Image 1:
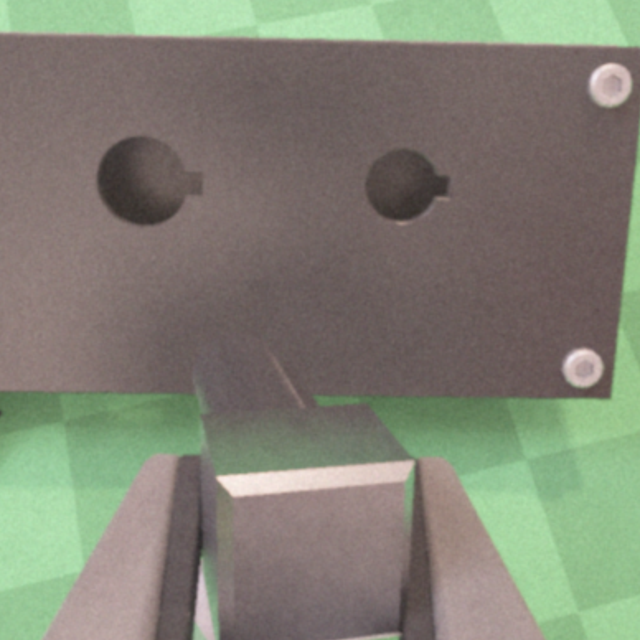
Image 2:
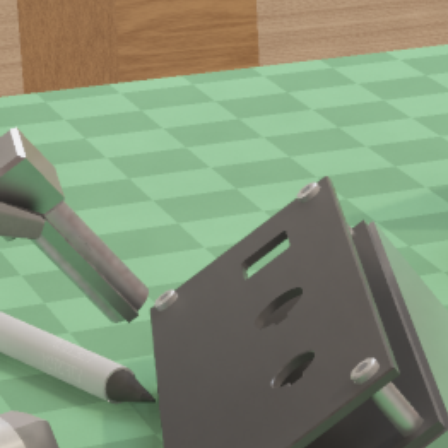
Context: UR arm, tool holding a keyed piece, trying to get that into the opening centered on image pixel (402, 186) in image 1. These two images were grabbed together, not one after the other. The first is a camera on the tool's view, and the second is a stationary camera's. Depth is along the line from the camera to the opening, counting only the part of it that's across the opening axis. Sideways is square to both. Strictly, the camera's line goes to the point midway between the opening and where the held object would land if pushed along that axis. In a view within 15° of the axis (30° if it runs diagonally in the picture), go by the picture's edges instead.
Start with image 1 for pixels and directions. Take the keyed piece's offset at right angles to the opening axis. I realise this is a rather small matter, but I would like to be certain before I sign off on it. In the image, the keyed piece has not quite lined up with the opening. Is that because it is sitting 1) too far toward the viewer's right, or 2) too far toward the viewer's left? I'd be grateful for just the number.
2
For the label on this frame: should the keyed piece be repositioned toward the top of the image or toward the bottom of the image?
Top
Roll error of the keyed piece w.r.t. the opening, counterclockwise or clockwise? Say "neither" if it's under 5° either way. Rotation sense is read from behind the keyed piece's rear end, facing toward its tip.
neither
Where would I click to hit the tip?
[234, 373]
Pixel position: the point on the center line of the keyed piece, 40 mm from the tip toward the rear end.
[306, 537]
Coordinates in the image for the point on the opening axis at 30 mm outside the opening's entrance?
[434, 212]
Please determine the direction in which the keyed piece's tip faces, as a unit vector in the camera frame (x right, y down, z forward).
[-0.23, -0.23, 0.95]
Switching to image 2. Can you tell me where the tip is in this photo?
[128, 304]
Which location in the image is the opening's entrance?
[293, 368]
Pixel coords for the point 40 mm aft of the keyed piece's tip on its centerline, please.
[3, 175]
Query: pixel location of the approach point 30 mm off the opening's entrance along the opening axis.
[199, 260]
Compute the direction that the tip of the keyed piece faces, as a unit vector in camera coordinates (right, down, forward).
[0.48, 0.67, 0.56]
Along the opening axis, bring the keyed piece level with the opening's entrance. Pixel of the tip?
[205, 391]
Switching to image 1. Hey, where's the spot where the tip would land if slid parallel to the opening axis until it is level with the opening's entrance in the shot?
[248, 320]
